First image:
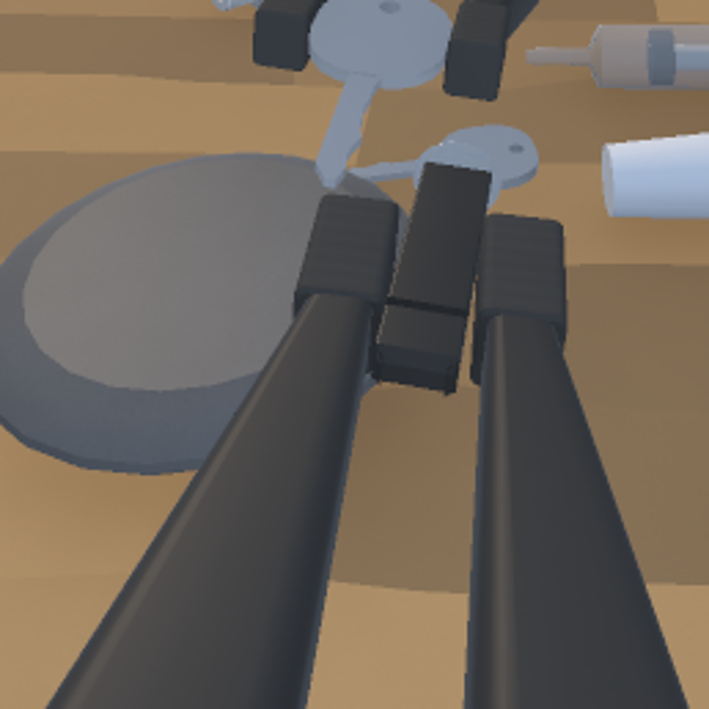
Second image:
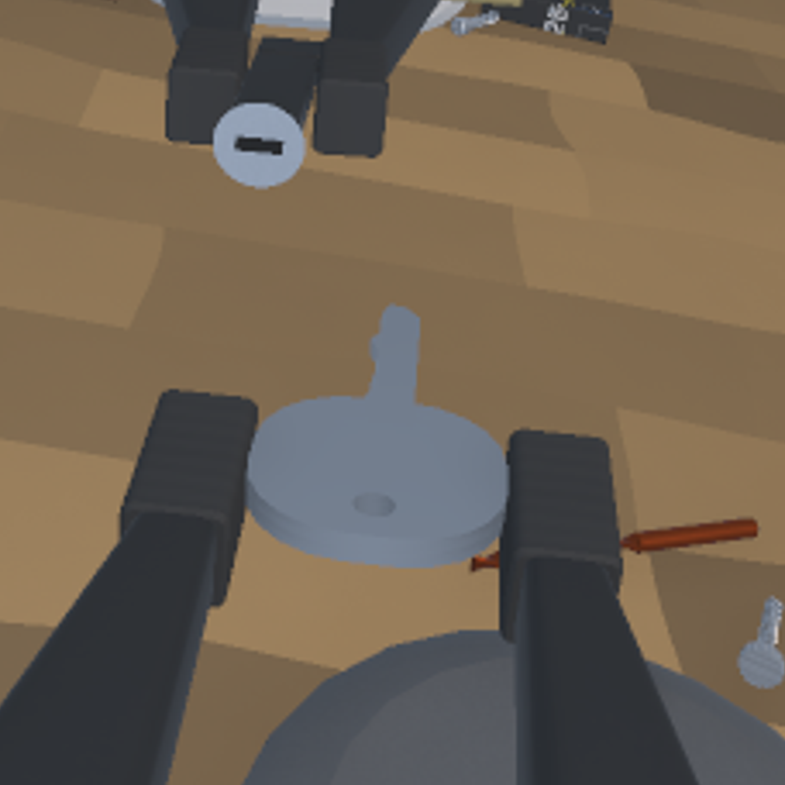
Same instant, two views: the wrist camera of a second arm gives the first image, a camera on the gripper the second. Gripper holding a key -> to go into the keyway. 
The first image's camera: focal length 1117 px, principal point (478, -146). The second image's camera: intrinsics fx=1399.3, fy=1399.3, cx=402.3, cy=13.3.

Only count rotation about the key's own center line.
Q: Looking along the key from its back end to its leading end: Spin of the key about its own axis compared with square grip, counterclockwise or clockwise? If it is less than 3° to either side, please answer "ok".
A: ok
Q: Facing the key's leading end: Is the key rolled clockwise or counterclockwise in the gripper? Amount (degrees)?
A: 0°
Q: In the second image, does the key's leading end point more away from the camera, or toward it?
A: away
